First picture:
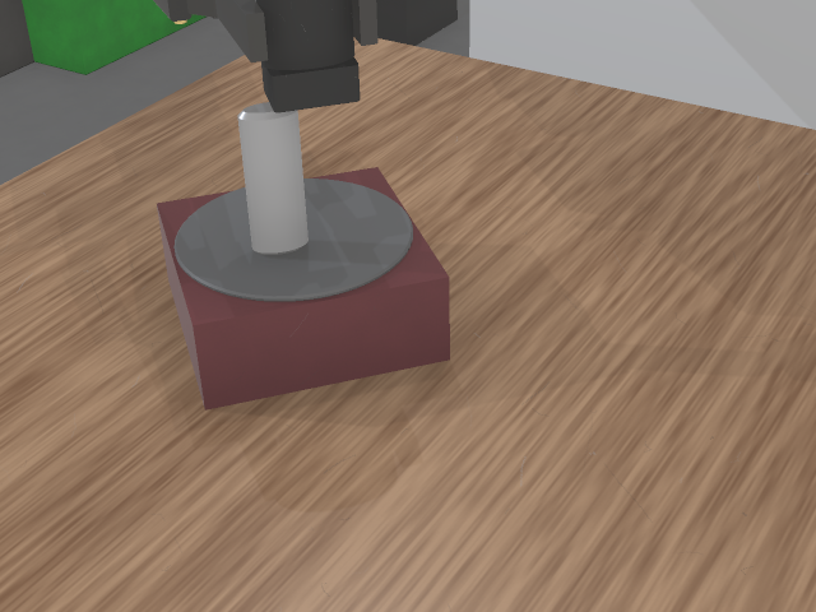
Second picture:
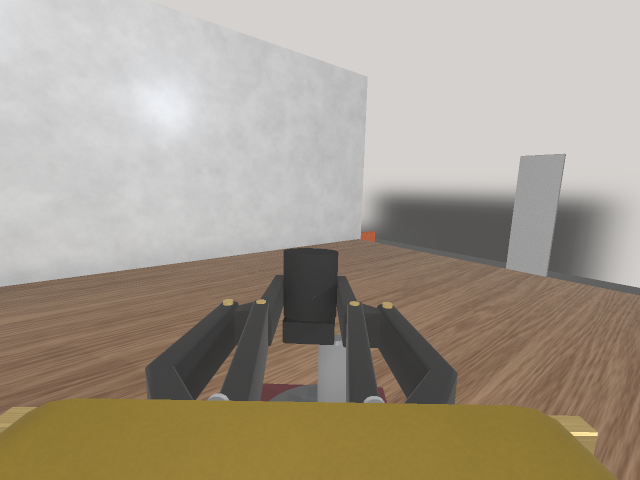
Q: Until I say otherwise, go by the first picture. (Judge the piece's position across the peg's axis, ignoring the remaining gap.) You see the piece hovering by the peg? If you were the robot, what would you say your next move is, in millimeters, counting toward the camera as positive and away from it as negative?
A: +4.3 mm
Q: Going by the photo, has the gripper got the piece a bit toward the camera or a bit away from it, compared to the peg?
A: A bit away from the camera, 4.3 mm.
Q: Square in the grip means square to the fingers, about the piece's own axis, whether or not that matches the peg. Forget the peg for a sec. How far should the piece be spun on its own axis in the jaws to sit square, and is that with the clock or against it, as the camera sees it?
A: 3 degrees against the clock
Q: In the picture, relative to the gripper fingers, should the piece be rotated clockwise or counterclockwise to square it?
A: It should be rotated counterclockwise.
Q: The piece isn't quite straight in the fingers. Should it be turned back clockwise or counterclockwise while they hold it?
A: It should be turned back counterclockwise, 3 degrees.
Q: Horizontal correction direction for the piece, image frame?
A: left
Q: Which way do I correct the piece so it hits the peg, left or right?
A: left
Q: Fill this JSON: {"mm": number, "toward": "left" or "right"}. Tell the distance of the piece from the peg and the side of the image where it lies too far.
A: {"mm": 15.8, "toward": "right"}
